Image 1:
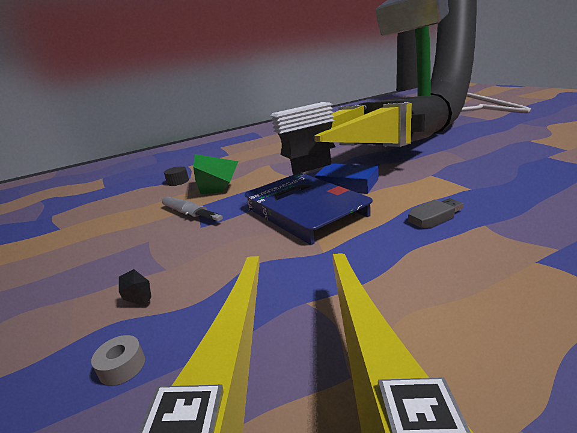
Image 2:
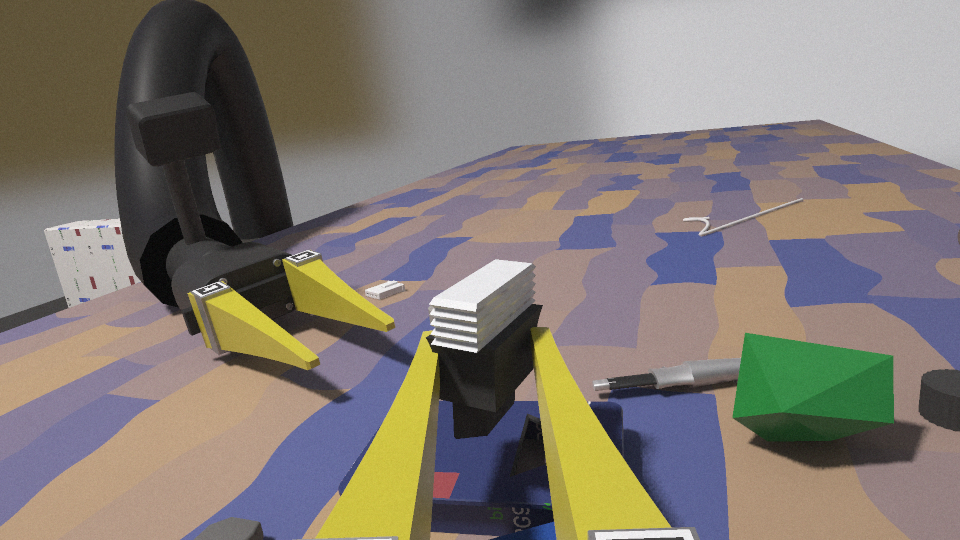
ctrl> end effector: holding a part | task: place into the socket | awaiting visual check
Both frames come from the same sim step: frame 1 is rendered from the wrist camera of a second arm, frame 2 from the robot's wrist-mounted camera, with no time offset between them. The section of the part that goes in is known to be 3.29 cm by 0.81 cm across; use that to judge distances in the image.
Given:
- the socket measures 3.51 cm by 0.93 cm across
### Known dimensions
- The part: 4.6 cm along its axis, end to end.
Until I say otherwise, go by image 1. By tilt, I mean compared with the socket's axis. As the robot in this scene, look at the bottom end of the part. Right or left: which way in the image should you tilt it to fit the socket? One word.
left
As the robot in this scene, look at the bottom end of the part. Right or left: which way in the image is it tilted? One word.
right
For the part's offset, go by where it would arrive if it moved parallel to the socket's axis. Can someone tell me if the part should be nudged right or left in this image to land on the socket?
It should be nudged left.
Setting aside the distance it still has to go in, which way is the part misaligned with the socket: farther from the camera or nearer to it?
Nearer
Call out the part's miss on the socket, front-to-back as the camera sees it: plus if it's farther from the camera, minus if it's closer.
-1.9 mm
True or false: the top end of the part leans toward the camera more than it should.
False
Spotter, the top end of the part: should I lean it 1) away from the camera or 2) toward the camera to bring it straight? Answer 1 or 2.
2
